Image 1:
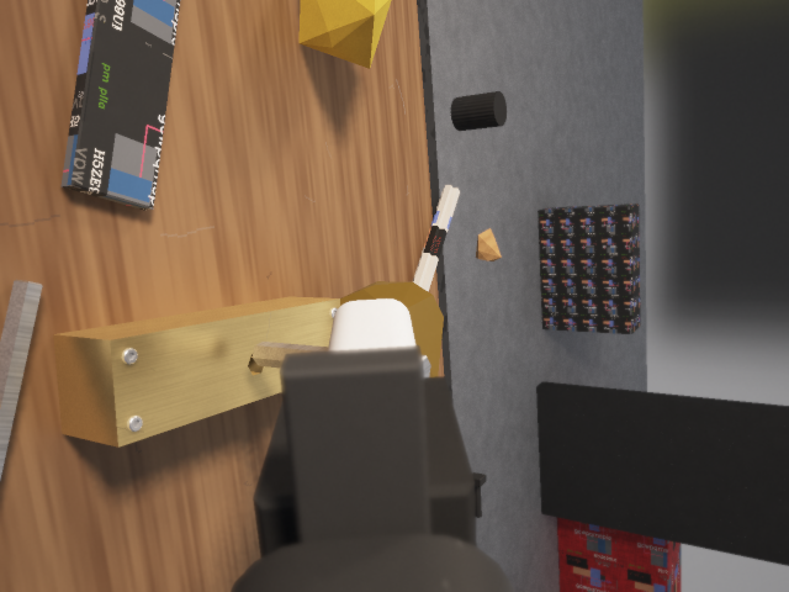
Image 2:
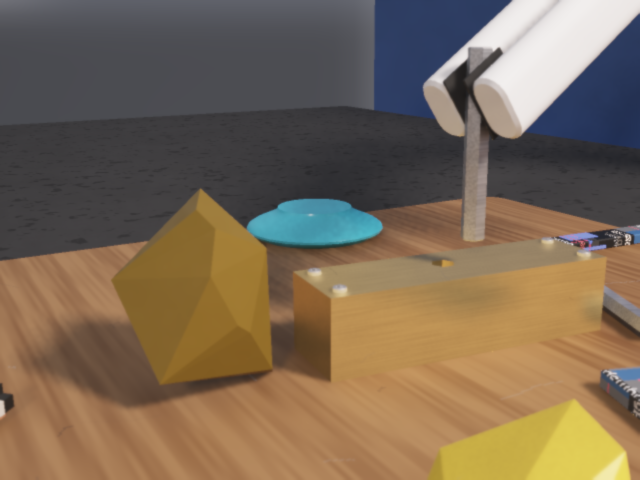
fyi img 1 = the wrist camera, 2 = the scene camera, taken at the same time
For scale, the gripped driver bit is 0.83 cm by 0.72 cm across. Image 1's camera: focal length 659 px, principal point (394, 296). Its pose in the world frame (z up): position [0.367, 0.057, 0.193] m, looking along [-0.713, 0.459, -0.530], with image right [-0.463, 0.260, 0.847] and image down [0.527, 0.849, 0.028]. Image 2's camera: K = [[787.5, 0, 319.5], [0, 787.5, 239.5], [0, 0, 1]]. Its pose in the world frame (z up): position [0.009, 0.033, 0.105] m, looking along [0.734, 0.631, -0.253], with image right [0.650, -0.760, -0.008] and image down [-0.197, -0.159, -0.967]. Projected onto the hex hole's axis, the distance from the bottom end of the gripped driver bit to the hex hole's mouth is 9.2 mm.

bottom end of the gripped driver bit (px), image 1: (259, 353)
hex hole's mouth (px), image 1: (256, 363)
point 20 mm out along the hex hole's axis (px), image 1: (300, 368)
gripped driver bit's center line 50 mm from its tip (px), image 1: (384, 365)
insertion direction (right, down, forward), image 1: [-0.85, -0.03, 0.53]
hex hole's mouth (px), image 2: (442, 263)
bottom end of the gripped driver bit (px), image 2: (472, 239)
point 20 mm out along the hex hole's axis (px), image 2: (444, 207)
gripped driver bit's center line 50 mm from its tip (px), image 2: (478, 90)
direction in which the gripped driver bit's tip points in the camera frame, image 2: [0.01, 0.97, 0.25]
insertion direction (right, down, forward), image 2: [0.01, 0.97, 0.25]
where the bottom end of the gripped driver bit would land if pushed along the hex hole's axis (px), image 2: (471, 265)
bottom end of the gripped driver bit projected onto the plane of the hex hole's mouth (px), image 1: (239, 351)

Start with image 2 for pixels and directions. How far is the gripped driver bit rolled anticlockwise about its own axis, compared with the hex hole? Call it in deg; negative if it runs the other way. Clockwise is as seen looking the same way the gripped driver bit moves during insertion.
9

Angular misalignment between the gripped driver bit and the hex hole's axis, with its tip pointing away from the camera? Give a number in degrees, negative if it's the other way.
0

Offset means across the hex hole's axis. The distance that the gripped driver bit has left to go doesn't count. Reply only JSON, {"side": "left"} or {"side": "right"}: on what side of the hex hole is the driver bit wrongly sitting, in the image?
{"side": "right"}
